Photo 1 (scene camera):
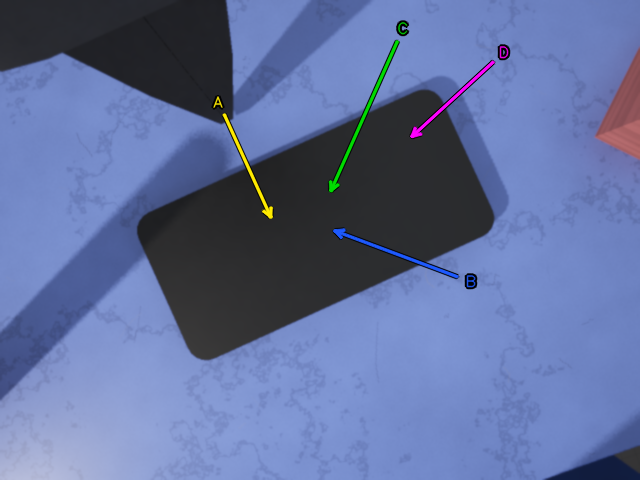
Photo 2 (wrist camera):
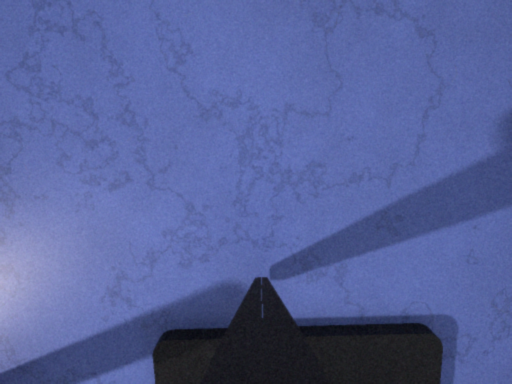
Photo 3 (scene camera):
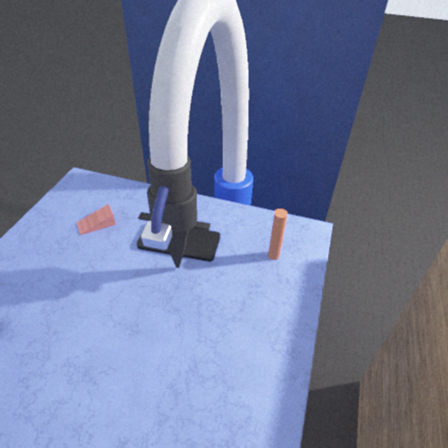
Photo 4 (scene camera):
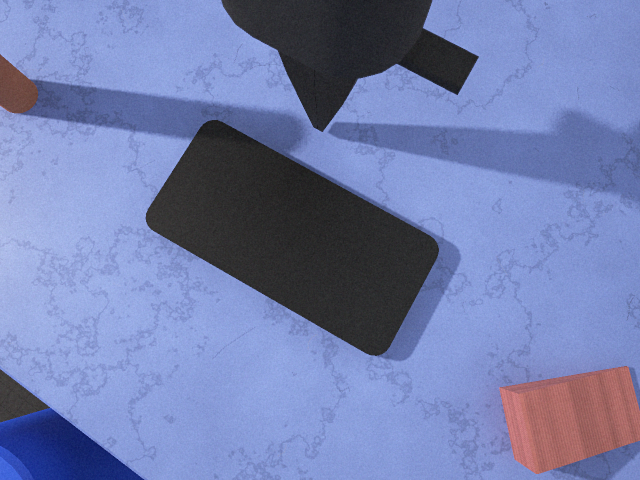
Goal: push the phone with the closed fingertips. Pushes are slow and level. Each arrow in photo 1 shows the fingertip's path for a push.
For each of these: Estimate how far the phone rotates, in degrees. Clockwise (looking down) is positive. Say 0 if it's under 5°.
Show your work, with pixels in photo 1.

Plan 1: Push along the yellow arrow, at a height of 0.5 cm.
Center of mass: (315, 224)
Path: (224, 114) to (270, 216)
Looking along the push, its line passes 1.8 cm right of the center of mass.
Pushing on the right turns it counterclockwise.
Answer: -13
